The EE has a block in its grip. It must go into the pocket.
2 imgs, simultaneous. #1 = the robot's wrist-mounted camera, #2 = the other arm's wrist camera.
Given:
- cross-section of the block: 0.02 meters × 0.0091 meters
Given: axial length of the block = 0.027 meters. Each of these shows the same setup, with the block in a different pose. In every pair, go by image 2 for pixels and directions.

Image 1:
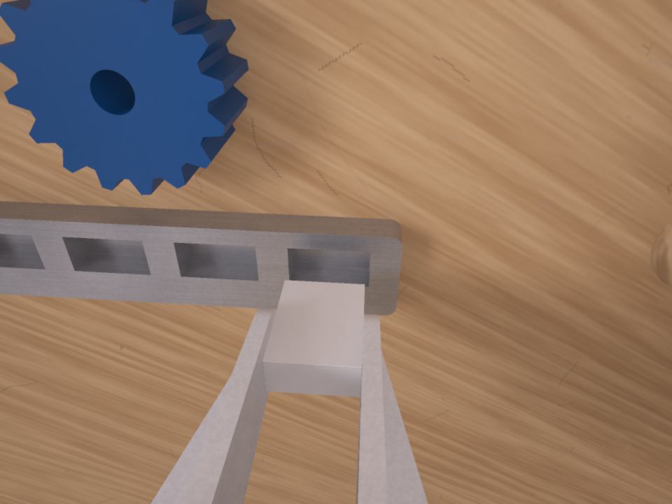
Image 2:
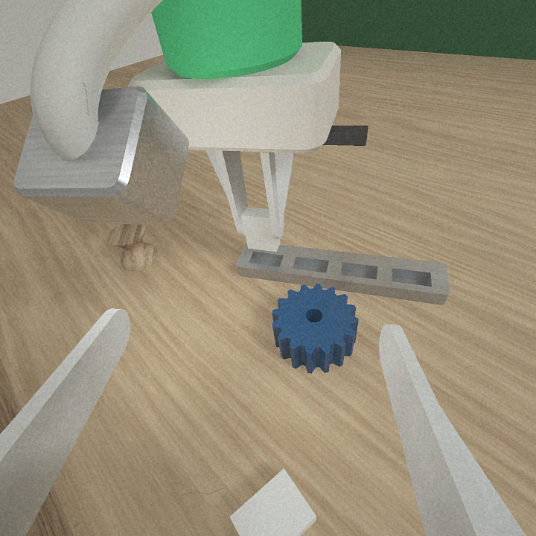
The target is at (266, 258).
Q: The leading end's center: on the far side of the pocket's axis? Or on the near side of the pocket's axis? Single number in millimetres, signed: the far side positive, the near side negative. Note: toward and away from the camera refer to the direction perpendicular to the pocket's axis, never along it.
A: 0

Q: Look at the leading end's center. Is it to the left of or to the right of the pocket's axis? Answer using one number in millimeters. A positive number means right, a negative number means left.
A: 0
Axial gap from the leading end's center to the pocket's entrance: 12 mm

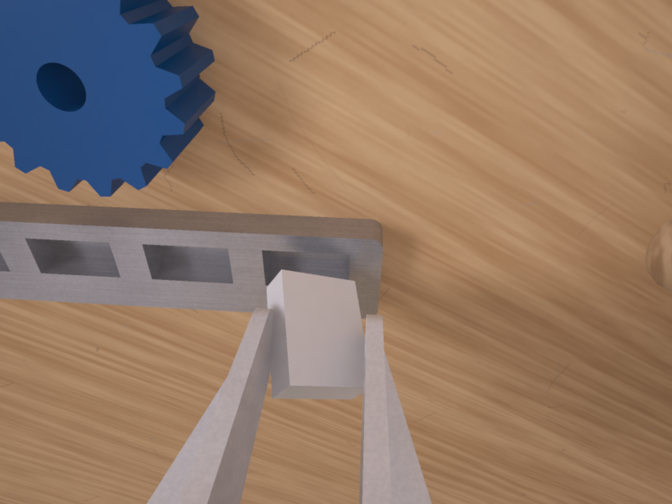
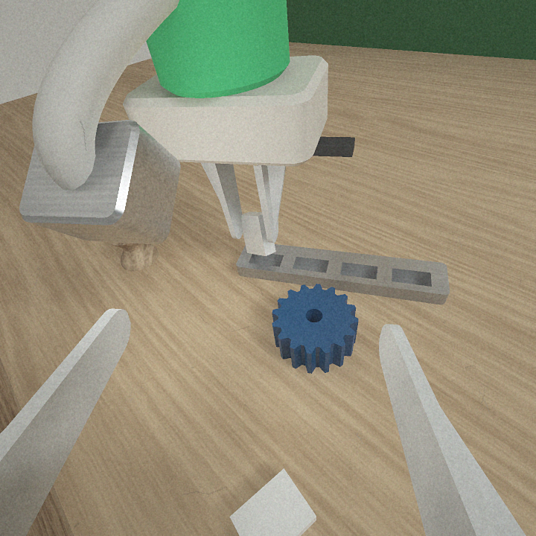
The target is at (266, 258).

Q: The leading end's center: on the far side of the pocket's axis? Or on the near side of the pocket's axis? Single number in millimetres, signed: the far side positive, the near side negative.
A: -1

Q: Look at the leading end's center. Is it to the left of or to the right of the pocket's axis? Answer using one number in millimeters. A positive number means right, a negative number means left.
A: -3
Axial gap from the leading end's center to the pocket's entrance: 7 mm

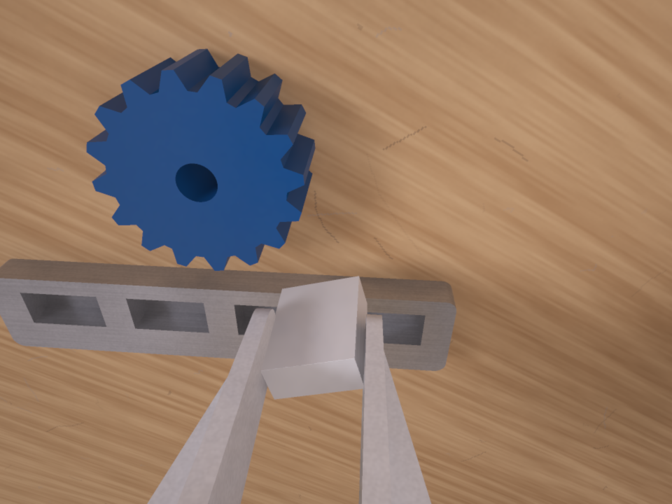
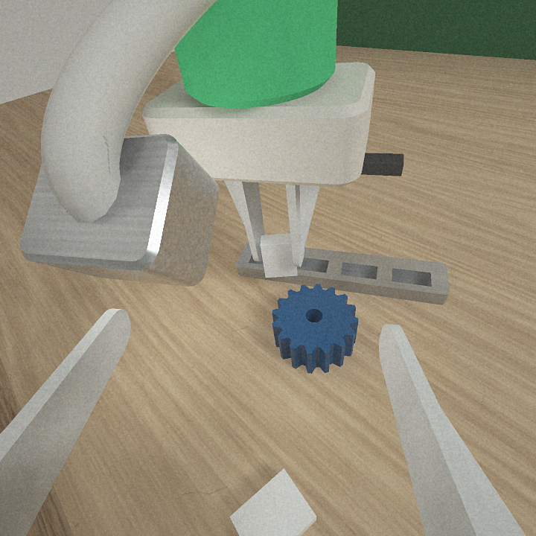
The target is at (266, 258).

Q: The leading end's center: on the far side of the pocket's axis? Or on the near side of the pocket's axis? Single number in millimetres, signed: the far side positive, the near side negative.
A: -22

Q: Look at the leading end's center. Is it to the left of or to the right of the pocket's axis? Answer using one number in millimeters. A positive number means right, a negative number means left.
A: 9
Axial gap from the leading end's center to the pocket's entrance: 8 mm

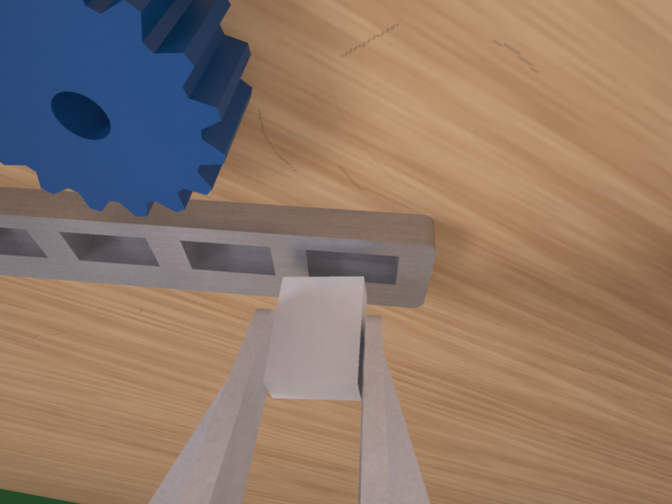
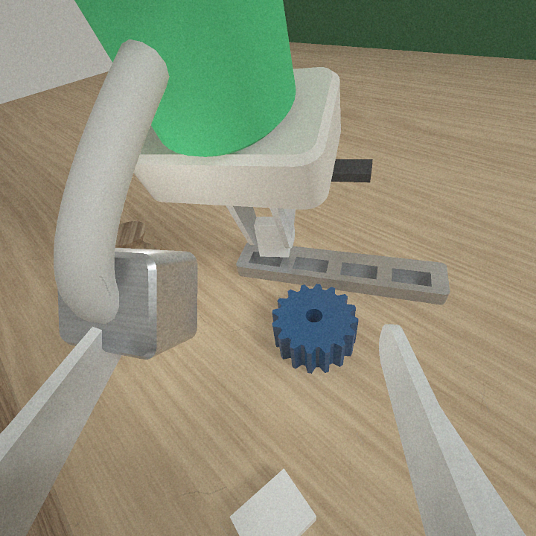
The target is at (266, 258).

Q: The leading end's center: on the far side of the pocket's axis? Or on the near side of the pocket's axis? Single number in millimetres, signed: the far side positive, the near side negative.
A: 0

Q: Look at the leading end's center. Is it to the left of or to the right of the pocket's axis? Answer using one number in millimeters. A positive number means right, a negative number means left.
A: 7
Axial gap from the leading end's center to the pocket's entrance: 5 mm

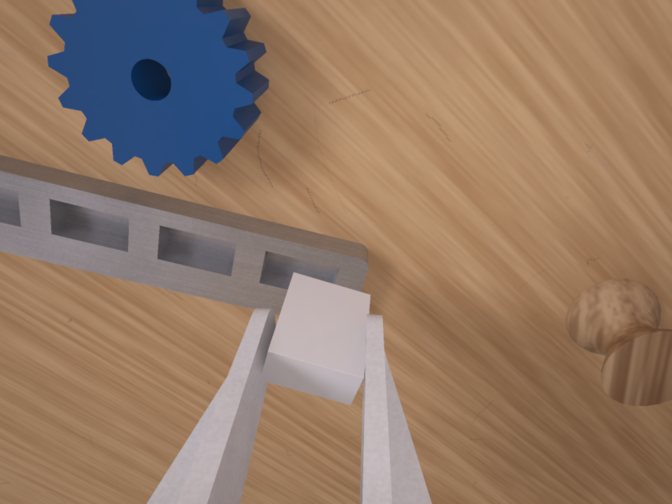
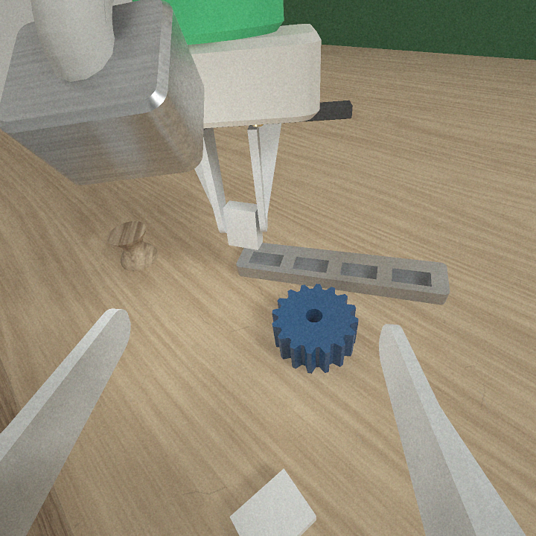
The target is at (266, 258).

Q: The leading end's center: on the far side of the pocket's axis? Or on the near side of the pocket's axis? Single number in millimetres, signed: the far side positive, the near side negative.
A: -6

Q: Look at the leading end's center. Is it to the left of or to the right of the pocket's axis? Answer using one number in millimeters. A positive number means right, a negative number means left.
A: -12
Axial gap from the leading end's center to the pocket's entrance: 22 mm

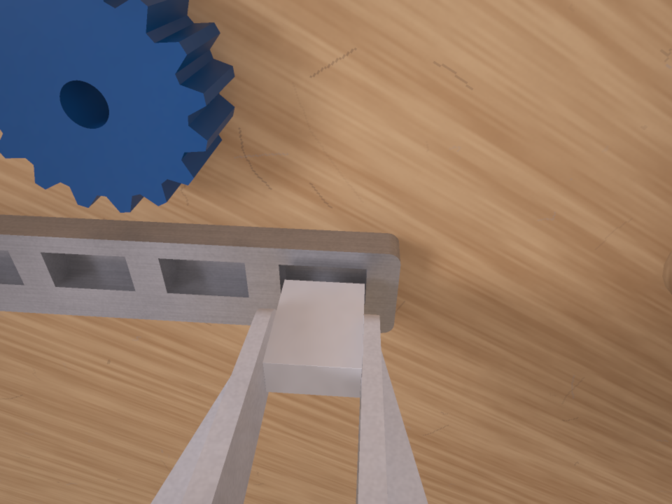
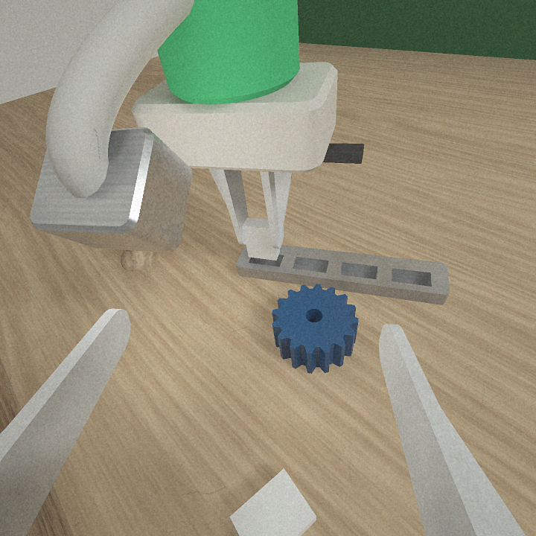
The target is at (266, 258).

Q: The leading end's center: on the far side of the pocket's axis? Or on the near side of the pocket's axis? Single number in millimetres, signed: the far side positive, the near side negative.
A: 0

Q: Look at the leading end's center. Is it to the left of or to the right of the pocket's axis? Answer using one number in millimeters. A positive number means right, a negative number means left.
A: -1
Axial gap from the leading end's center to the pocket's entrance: 4 mm
